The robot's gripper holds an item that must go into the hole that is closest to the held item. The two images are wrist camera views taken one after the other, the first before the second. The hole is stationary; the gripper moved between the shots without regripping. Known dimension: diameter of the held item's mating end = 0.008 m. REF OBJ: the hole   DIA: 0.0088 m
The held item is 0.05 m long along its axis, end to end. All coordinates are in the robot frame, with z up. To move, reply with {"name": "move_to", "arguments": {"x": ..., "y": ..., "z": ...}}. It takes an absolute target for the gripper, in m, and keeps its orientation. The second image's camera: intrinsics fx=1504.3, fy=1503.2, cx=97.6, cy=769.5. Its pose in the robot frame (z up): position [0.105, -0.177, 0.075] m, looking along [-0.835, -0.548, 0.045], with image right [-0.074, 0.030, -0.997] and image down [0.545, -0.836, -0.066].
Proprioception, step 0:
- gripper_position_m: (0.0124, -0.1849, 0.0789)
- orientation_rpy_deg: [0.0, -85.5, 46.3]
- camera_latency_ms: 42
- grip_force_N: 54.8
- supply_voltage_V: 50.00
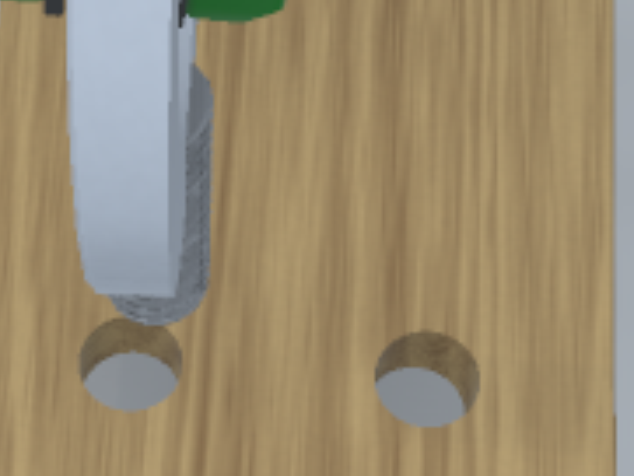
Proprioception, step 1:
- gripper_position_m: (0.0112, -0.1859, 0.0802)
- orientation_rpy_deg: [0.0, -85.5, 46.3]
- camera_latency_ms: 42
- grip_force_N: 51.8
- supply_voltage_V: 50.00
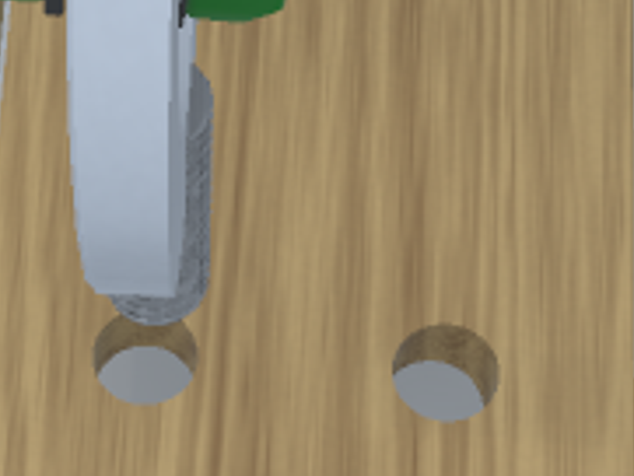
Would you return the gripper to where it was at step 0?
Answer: {"name": "move_to", "arguments": {"x": 0.0124, "y": -0.1849, "z": 0.0789}}
